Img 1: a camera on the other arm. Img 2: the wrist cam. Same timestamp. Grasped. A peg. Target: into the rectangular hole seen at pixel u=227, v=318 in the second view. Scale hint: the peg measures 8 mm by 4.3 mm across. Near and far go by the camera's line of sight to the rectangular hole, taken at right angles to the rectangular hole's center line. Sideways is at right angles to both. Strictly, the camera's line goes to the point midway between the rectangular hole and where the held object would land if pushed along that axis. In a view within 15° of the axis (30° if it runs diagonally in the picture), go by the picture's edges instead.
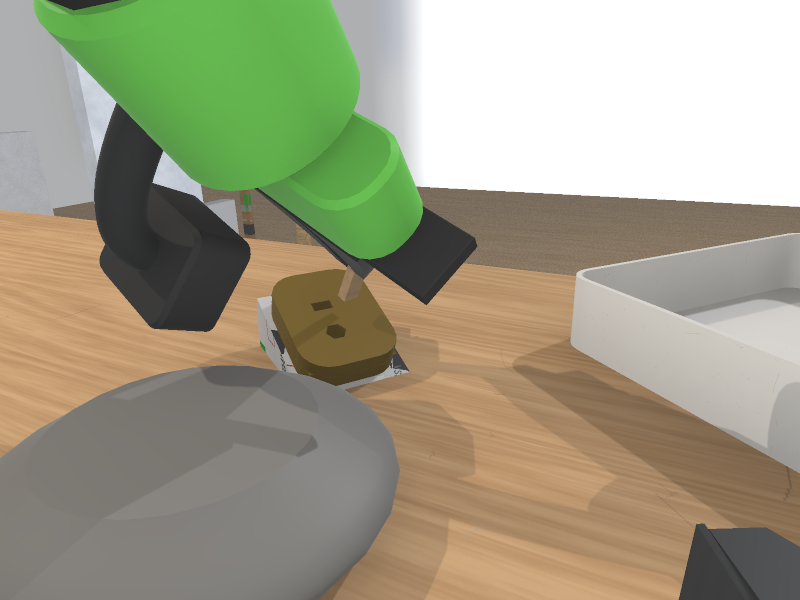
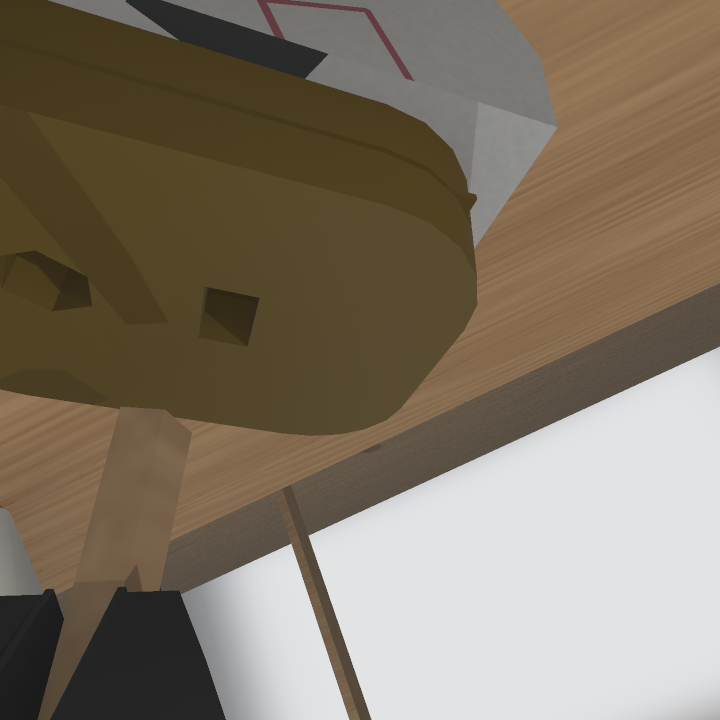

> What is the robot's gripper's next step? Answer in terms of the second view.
Swing the peg's rear end 10° toward the viewer, pivoting on its tip. Twist it 19° clockwise, as seen from its rear end. Shift the peg 4.3 mm to the right and 9.4 mm toward the viewer. Then push it straight in.
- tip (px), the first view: [347, 296]
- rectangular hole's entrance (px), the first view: [322, 305]
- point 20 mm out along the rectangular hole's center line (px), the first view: [326, 269]
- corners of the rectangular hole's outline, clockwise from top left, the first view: [310, 303], [329, 300], [333, 307], [314, 311]
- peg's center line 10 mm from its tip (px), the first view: [354, 277]
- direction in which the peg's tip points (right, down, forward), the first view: [-0.32, 0.75, 0.58]
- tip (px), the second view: [158, 420]
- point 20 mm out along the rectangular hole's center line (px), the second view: [186, 525]
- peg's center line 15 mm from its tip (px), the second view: [121, 579]
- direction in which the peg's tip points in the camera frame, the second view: [0.08, -0.92, 0.39]
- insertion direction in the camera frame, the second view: [0.02, -0.84, 0.54]
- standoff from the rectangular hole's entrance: 7.5 mm
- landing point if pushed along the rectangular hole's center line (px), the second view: [173, 357]
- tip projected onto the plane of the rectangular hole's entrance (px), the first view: [345, 308]
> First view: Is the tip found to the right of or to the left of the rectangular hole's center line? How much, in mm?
right, 10.4 mm
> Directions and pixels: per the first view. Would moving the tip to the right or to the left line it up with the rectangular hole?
left
